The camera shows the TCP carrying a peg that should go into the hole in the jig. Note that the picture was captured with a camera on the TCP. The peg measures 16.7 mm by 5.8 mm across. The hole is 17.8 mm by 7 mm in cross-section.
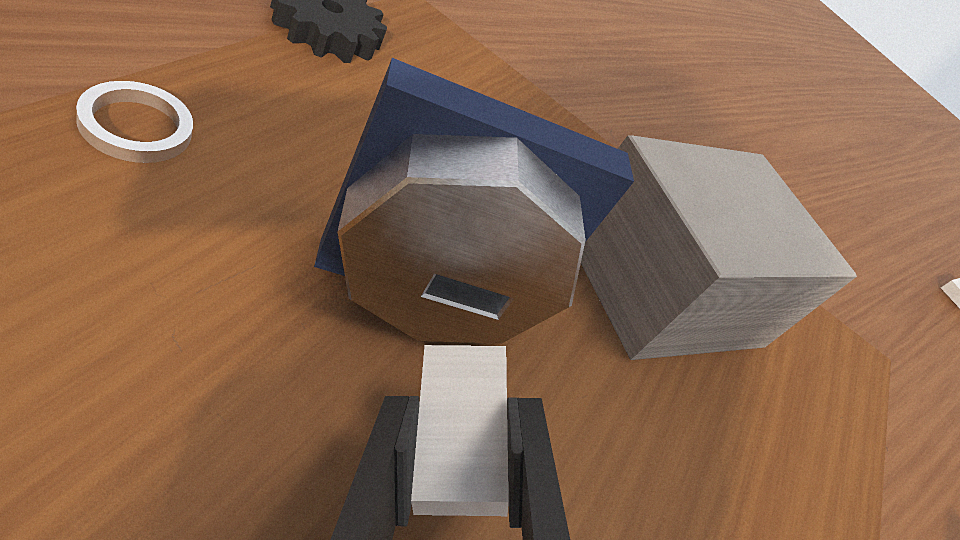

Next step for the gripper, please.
Roll the peg 24° clockwise, as seen from its tail end. Then push it straight in.
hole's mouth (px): x=467, y=297
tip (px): x=465, y=354
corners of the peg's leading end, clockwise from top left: x=424, y=345, x=506, y=346, x=505, y=362, x=426, y=361
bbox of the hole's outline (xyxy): [424, 276, 510, 317]
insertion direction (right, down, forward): [0.01, -0.73, 0.68]
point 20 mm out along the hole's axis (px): x=464, y=372
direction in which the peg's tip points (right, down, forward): [0.01, -0.73, 0.68]
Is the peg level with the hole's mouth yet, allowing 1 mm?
no
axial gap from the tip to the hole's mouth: 15.5 mm
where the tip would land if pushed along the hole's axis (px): x=467, y=297
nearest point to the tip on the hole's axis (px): x=465, y=354
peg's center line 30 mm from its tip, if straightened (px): x=460, y=492
